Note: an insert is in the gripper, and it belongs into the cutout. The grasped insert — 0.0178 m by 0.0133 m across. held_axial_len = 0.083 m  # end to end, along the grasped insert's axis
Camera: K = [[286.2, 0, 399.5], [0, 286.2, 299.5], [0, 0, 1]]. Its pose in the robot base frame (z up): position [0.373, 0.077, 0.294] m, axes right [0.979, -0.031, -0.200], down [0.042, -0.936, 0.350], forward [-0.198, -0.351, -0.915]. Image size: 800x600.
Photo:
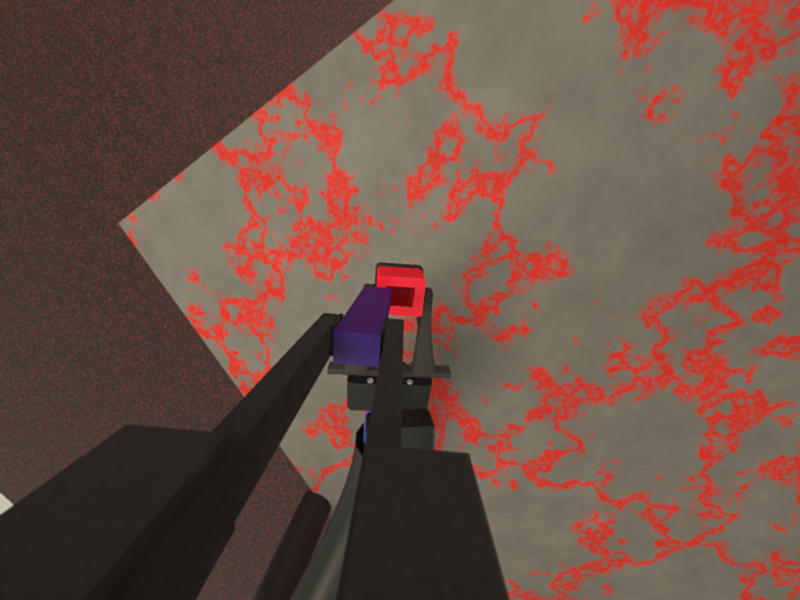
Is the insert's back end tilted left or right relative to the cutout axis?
left
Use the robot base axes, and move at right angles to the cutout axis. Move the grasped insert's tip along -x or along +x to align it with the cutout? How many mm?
+x, 15 mm
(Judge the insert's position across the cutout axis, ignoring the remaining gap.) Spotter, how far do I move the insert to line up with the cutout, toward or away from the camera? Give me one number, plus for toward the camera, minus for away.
-2 mm
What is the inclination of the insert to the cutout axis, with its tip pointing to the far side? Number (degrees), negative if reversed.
8
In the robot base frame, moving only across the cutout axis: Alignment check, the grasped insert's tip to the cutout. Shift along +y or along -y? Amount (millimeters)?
-y, 1 mm
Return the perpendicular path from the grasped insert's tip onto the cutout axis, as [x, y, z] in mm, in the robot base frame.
[14.7, -1.5, -3.9]
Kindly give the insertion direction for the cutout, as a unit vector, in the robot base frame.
[-0.25, 0.03, -0.97]
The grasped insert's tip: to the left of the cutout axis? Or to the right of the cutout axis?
left
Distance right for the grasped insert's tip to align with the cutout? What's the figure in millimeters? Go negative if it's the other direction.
15
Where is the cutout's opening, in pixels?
(400, 296)
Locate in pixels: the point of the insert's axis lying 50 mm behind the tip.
(367, 321)
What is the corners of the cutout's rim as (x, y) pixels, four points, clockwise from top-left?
(387, 286), (415, 287), (412, 307), (385, 305)
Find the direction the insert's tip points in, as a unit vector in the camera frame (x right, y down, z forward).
[0.02, -0.25, 0.97]
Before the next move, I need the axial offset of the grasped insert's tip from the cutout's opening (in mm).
2 mm
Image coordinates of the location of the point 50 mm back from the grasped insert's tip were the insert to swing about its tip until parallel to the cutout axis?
(375, 333)
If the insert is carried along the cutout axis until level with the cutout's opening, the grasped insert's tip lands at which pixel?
(377, 295)
